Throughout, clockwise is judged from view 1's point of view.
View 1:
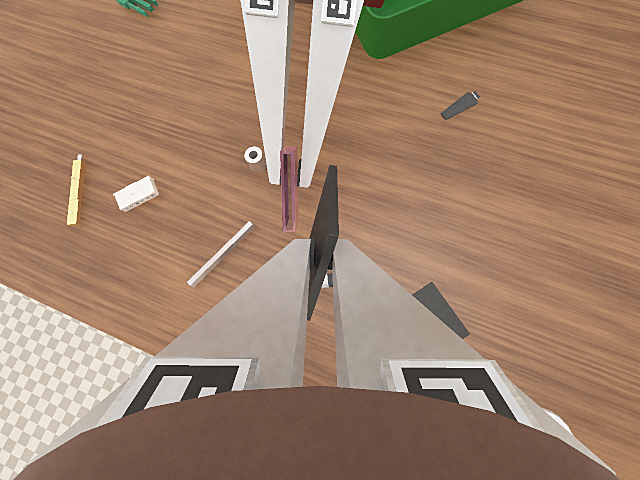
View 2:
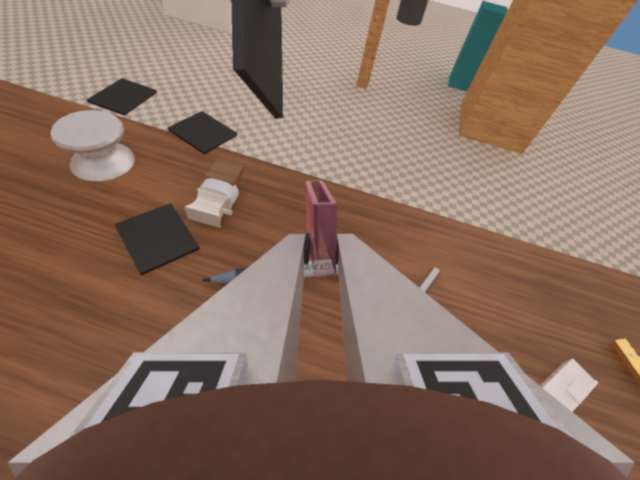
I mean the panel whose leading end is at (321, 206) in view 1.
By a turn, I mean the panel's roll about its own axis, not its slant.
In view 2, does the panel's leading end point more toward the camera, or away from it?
Toward

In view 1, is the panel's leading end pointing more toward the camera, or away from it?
Away

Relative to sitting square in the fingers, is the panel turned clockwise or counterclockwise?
Clockwise
